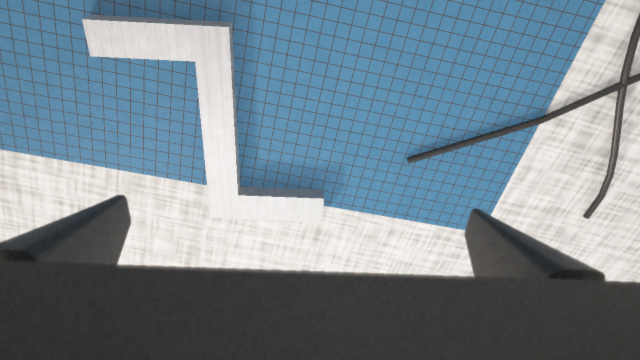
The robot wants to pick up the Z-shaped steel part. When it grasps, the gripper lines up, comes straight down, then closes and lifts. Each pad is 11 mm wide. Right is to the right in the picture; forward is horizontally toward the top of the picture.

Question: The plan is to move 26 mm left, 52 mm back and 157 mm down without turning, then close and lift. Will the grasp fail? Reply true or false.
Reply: false

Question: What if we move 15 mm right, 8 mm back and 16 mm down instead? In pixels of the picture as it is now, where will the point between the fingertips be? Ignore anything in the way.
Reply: (347, 206)

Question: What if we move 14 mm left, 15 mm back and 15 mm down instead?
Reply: (263, 225)
